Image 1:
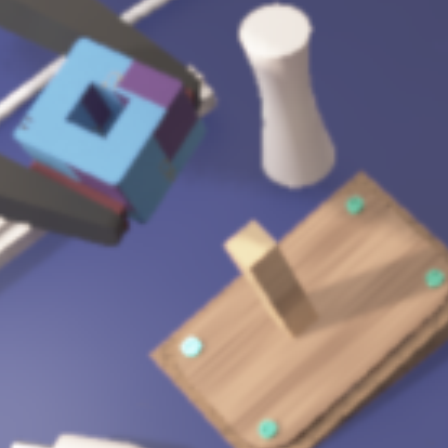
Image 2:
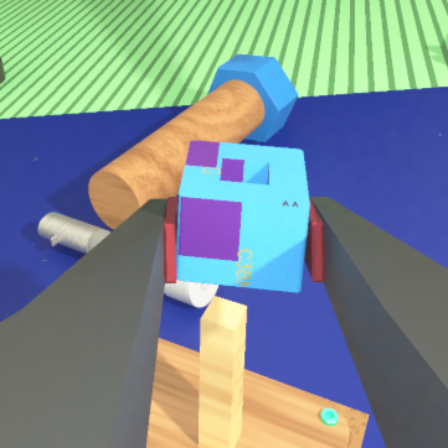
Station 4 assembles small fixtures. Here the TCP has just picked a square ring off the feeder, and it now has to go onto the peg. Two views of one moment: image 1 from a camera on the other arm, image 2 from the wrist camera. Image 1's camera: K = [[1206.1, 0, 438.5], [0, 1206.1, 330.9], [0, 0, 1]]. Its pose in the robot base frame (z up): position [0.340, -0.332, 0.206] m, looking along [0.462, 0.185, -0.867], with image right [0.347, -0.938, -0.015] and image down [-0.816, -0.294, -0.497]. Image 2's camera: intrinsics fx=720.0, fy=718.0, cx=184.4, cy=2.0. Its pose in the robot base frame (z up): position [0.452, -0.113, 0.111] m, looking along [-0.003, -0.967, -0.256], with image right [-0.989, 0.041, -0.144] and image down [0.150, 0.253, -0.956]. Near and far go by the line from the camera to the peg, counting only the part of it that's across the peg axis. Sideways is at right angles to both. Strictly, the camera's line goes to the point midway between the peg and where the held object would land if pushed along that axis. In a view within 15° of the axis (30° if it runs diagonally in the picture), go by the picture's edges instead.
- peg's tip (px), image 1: (250, 244)
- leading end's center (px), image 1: (128, 154)
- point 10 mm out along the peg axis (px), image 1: (236, 220)
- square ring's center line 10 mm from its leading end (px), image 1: (110, 127)
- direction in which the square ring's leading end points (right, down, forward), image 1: [0.08, 0.34, 0.94]
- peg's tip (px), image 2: (223, 312)
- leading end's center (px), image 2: (239, 251)
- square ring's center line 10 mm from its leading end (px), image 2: (242, 202)
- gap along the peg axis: 29 mm
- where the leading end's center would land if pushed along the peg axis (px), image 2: (234, 371)
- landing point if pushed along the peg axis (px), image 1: (180, 227)
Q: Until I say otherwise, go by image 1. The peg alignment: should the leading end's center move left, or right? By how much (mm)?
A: 10 mm right
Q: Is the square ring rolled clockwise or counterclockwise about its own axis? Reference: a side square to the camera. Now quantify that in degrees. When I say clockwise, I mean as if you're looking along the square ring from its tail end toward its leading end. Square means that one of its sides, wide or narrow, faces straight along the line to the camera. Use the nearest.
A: 27 deg counterclockwise
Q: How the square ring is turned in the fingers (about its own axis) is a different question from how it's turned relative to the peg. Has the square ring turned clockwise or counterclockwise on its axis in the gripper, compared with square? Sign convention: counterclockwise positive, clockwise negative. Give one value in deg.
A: -5
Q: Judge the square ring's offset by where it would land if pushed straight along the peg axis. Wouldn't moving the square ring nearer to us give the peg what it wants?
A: Yes
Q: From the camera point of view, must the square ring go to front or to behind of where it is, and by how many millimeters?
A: To front, 12 mm
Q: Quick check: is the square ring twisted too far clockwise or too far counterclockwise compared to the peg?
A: counterclockwise
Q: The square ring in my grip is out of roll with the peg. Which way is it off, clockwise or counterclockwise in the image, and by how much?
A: Counterclockwise, by 19°.
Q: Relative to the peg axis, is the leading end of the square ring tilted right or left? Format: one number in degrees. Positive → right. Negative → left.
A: -1
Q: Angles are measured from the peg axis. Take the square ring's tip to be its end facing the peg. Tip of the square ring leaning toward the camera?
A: No
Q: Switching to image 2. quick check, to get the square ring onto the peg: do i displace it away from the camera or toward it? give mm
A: away from the camera, 16 mm
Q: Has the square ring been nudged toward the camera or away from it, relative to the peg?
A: Toward it
